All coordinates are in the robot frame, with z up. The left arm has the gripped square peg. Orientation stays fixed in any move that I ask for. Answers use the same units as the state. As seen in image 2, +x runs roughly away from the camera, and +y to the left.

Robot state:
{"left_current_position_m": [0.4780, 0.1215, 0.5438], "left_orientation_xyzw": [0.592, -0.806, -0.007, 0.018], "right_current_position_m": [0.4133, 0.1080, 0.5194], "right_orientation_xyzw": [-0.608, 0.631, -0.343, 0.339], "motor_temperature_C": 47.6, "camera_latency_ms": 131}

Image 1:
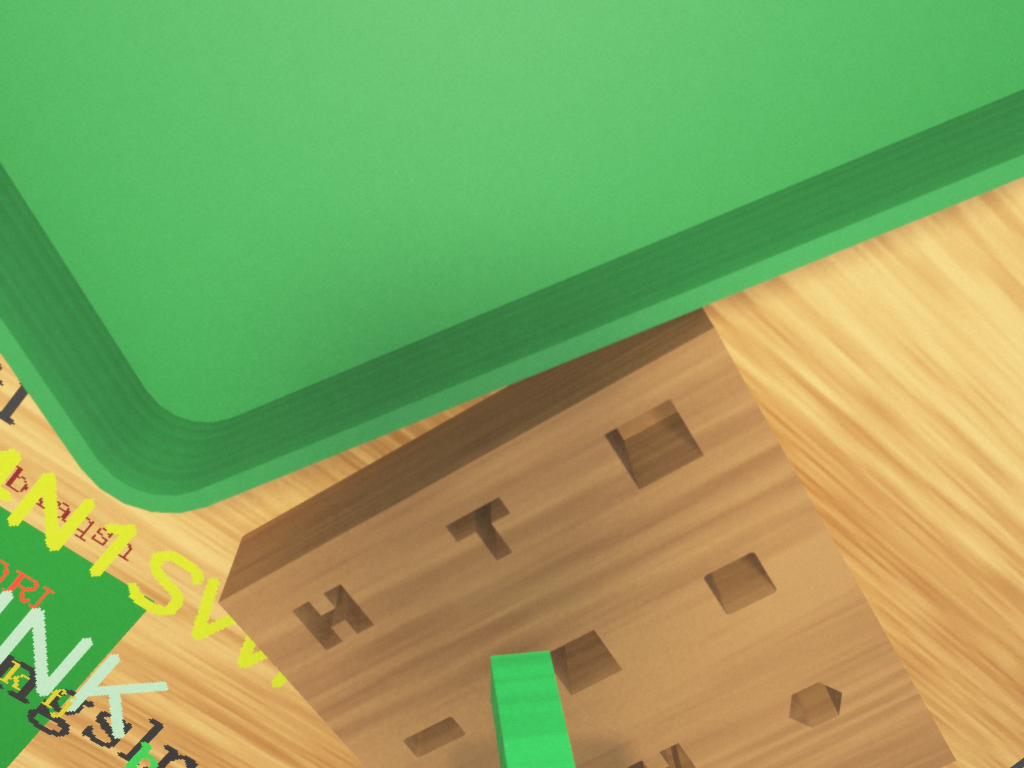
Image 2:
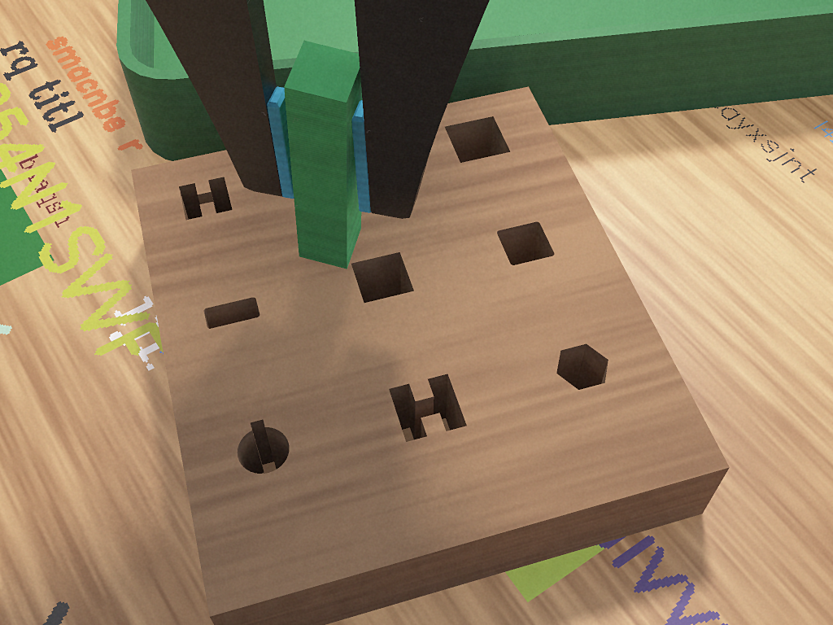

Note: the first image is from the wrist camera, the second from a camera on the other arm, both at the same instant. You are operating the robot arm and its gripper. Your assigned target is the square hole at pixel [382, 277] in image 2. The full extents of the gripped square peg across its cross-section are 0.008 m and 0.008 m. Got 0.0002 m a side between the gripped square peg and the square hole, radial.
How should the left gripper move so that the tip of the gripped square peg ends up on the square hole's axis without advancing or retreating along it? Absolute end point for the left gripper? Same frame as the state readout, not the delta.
[0.4736, 0.1133, 0.5438]
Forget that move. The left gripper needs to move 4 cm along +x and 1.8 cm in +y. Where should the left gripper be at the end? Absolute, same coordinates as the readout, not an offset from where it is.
[0.5180, 0.1395, 0.5438]
